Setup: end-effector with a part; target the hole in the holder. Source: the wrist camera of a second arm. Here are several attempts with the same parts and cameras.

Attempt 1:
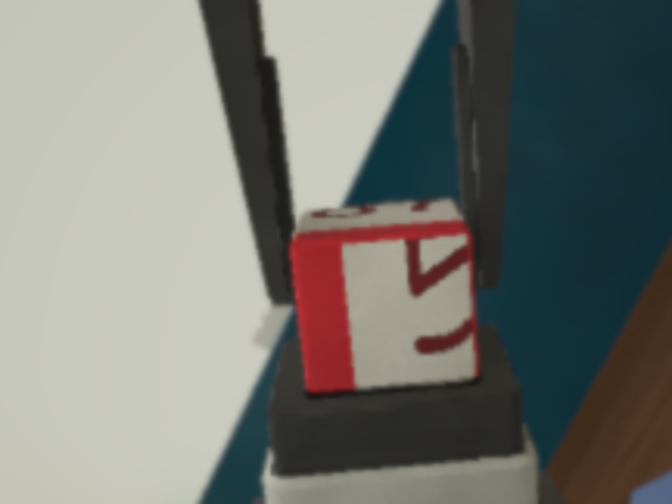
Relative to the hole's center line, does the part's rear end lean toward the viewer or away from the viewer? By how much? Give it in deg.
0°
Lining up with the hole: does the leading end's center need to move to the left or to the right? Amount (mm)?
0.0 mm
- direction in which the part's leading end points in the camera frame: [0.06, 0.94, 0.34]
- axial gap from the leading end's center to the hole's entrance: 0.2 mm

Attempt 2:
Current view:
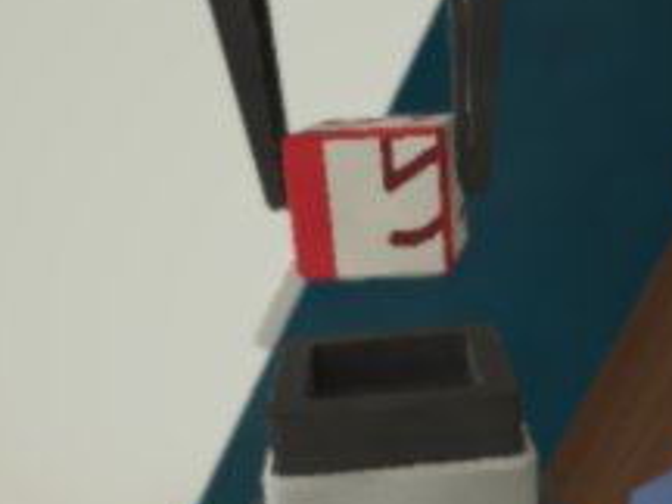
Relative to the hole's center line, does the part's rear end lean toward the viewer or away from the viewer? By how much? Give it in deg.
0°
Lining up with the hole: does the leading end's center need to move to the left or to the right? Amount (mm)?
0.5 mm left
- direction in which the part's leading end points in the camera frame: [0.06, 0.94, 0.34]
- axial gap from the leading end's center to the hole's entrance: 10.6 mm

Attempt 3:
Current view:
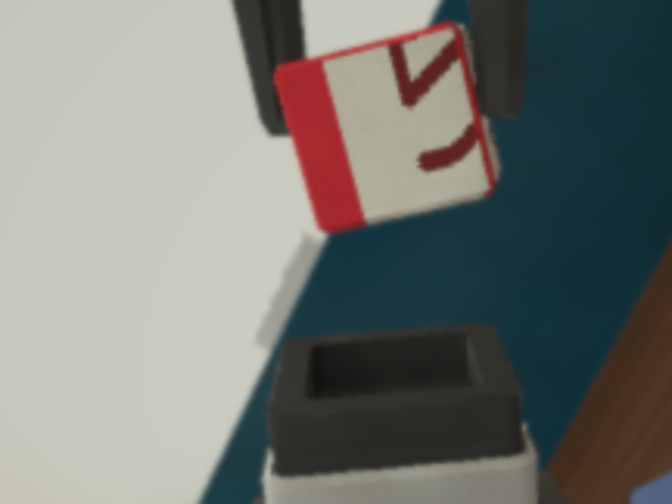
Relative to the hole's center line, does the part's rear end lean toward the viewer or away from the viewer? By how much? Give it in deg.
3° away
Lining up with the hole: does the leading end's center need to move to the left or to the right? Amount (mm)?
5.0 mm left
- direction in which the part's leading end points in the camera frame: [0.23, 0.93, 0.29]
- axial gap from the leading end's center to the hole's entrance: 22.2 mm
